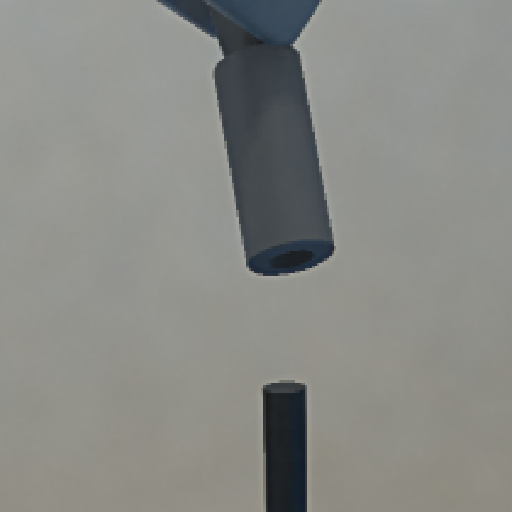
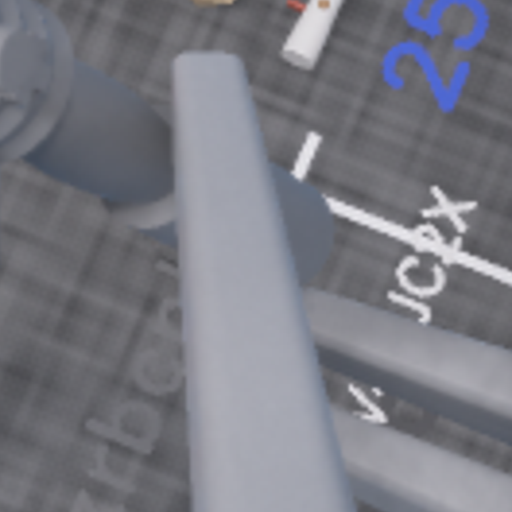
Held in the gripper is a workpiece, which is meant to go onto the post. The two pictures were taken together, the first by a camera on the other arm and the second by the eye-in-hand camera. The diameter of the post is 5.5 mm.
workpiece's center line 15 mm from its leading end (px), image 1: (269, 140)
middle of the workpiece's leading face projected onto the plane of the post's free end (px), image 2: (271, 279)

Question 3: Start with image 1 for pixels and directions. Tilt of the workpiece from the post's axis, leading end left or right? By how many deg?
right, 9°

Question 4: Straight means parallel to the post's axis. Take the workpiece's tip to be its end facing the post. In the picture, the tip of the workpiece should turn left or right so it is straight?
left
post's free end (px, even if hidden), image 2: (270, 290)
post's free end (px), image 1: (284, 387)
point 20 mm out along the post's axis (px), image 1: (281, 222)
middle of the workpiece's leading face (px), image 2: (282, 237)
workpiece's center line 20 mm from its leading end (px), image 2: (177, 180)
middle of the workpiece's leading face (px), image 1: (291, 259)
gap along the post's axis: 15.5 mm
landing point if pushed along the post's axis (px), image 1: (292, 386)

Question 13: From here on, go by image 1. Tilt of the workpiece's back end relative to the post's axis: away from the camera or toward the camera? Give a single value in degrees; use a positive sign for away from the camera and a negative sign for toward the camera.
+29

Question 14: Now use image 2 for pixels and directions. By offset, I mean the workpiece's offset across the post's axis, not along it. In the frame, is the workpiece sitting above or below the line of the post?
Above

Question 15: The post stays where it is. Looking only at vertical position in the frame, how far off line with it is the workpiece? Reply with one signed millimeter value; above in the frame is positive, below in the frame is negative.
+1.1 mm
